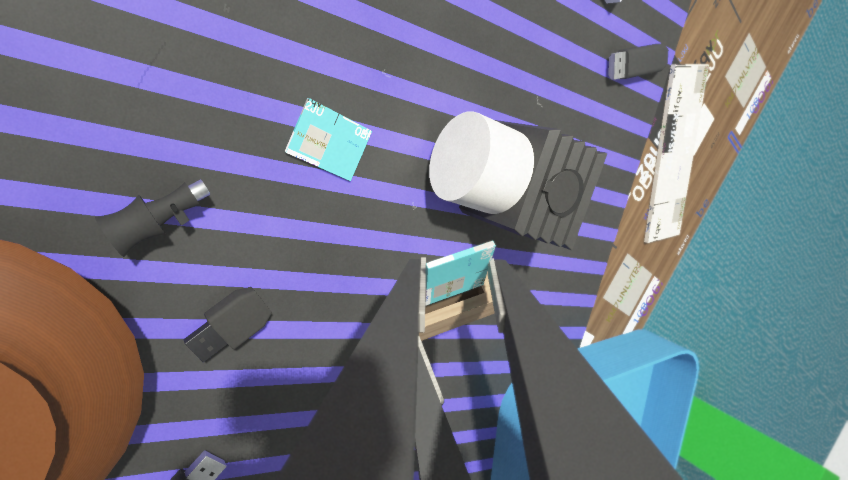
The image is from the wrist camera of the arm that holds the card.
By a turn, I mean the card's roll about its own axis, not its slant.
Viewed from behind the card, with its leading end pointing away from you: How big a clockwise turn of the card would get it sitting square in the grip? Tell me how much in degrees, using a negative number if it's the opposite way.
22

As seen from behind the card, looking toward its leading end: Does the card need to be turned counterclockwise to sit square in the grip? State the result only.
No
